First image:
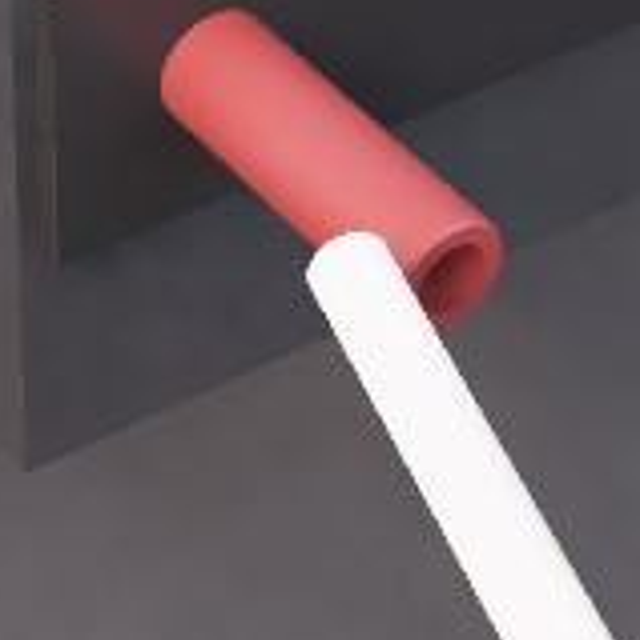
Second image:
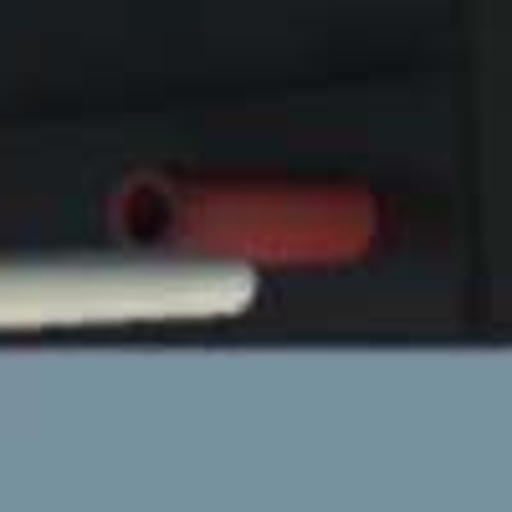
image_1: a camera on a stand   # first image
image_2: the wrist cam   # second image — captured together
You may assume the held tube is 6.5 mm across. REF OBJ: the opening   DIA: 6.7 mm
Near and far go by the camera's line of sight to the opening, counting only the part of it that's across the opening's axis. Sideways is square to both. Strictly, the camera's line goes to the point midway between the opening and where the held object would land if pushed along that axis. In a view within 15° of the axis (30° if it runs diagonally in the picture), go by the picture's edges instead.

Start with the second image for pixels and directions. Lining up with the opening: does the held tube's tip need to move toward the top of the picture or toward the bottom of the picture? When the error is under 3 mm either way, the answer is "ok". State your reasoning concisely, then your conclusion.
Tip at (224, 281), opening at (145, 214)
Gap along the axis ≈ 1.0 mm
Pushed straight in, it lands at (231, 281)
Its miss has a component of 67.6 px toward the bottom of the picture
Scale that way ≈ 9.42 px/mm
Offset = 67.6 / 9.42 = 7.2 mm
Answer: Up

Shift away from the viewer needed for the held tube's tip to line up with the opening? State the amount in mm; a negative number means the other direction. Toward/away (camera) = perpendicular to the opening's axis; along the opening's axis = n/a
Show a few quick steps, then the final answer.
The second image: tip at (224, 281), opening at (145, 214)
The first image: tip at (348, 266), opening at (451, 279)
Let g be the gap along the axis, d the offset away from the second image's camera, and s the offset downward in the second image
s ≈ 7.2 mm
In the second image it looks -8.1 mm out along the axis: 0.67 g + 0.75 d - 0.02 s = -8.1
In the first image it looks 4.5 mm across the axis (down is positive): -0.77 d - 0.63 s = 4.5
Solving: g = 1.3 mm, d = -11.7 mm
Answer: 11.7

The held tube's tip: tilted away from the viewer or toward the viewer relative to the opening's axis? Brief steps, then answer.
If it were straight, the held tube would be seen about 40° from end-on
It's seen about 24° from end-on
Its rear end leans 40 - 24 = 16° toward the viewer, so its tip points away from the viewer
Answer: Away
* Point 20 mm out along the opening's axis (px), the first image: (613, 425)
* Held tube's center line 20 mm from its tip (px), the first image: (445, 439)
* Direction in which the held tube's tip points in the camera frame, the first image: [-0.33, -0.66, 0.67]
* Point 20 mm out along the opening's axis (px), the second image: (13, 212)
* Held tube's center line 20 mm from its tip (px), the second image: (139, 283)
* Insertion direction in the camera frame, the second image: [0.78, 0.03, 0.62]
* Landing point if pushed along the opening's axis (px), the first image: (340, 258)
